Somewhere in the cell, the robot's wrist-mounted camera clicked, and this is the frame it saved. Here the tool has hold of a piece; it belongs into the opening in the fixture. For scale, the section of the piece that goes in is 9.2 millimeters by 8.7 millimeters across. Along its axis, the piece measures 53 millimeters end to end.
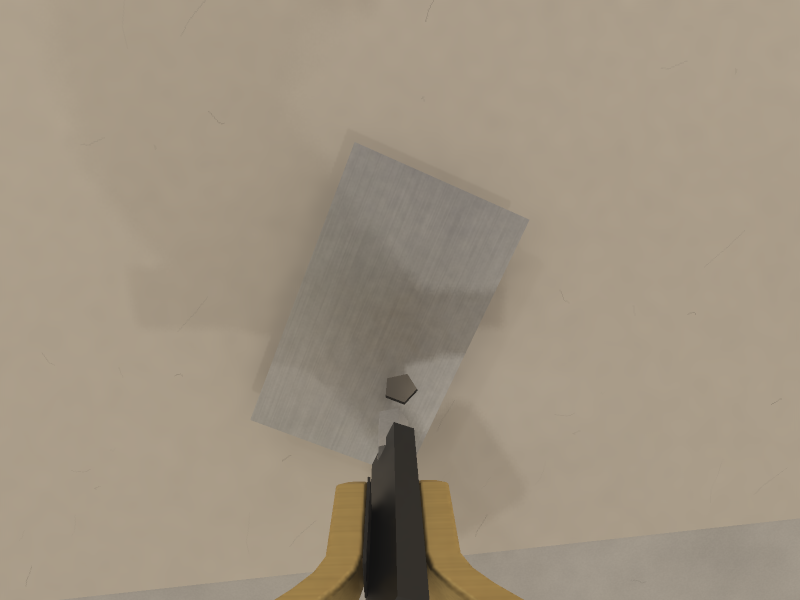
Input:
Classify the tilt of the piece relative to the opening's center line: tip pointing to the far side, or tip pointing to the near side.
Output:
Near side
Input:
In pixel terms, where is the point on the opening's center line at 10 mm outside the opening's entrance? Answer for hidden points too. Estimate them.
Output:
(400, 403)
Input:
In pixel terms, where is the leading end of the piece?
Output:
(392, 419)
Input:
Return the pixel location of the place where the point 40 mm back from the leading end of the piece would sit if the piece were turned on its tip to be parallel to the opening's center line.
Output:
(390, 521)
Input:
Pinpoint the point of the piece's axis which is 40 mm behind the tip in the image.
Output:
(394, 550)
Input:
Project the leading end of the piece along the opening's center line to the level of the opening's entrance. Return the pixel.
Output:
(392, 405)
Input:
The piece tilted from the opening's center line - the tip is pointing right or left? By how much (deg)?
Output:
Left, 1°
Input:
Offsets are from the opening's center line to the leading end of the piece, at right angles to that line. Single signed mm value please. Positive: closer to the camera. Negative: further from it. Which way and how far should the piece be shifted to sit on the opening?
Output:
6
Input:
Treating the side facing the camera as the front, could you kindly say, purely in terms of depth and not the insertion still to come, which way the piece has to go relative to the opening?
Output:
Toward the front
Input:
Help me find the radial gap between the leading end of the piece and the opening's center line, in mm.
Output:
6 mm
